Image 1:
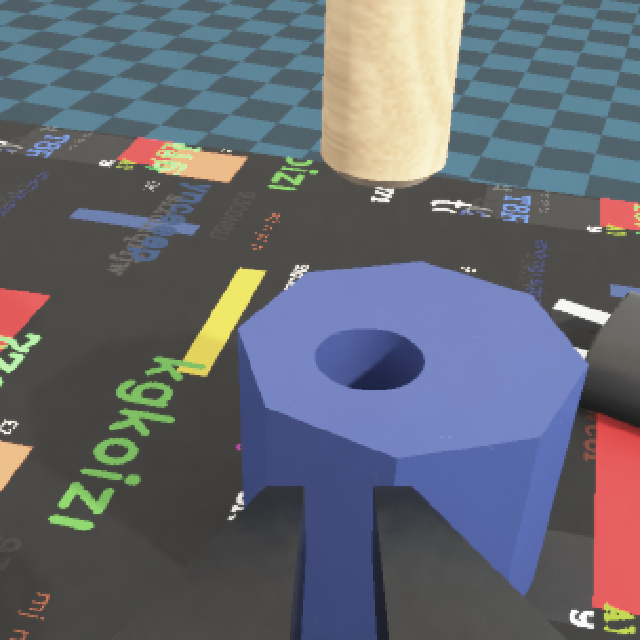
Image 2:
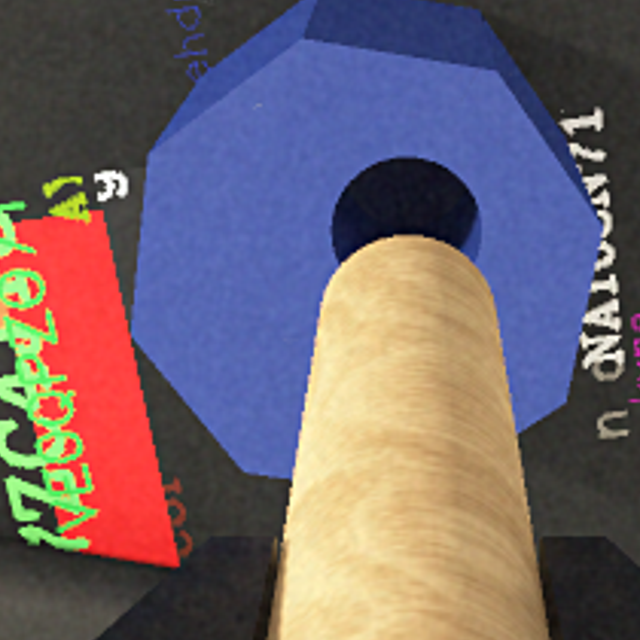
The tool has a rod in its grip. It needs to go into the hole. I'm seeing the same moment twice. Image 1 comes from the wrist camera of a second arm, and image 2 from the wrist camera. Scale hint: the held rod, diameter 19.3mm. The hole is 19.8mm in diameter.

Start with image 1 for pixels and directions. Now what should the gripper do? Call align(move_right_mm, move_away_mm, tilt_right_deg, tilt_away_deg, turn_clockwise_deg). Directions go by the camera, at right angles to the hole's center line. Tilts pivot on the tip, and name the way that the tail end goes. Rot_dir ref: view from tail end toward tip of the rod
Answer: align(0.2, 0.0, 0, 0, 0)
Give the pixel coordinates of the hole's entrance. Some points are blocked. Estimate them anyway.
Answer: x=369, y=358
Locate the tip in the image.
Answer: x=382, y=167
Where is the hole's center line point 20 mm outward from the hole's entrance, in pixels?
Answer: x=377, y=258
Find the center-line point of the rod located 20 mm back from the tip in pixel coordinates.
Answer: x=392, y=32
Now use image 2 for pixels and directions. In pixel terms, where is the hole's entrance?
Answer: x=406, y=232
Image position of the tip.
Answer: x=408, y=316
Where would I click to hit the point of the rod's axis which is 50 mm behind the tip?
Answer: x=408, y=503
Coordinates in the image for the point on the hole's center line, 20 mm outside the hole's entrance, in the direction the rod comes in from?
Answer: x=406, y=275
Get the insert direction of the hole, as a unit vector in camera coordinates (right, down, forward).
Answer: [0.00, -0.41, 0.91]
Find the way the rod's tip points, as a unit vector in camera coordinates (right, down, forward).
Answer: [0.00, -0.41, 0.91]
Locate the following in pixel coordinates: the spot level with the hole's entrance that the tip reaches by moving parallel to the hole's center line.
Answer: x=408, y=231
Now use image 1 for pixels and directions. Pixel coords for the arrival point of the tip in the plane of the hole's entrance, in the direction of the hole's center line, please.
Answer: x=368, y=358
